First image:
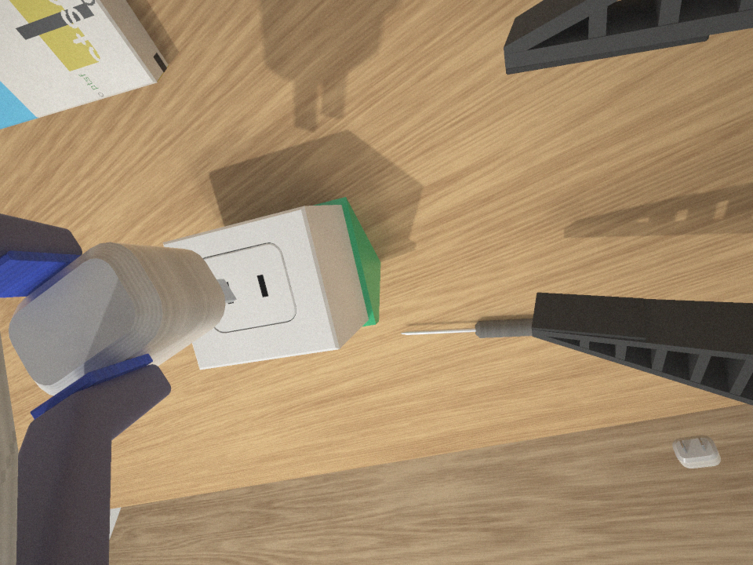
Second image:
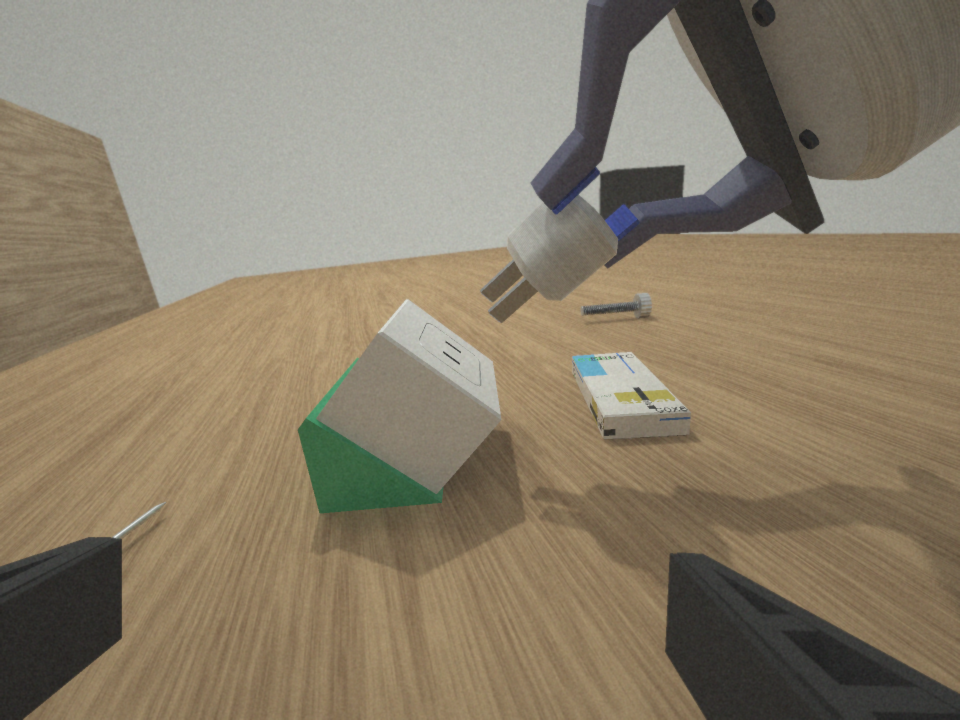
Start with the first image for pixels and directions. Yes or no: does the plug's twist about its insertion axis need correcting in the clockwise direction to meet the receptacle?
Yes
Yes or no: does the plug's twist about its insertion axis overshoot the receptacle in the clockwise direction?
No
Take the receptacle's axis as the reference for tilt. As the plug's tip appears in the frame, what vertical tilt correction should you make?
Tip tilted up
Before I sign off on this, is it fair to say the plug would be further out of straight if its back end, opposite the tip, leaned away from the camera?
No
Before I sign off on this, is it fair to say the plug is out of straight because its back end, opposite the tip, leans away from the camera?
No
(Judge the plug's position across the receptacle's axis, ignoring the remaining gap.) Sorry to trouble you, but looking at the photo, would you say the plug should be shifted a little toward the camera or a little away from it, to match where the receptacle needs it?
away
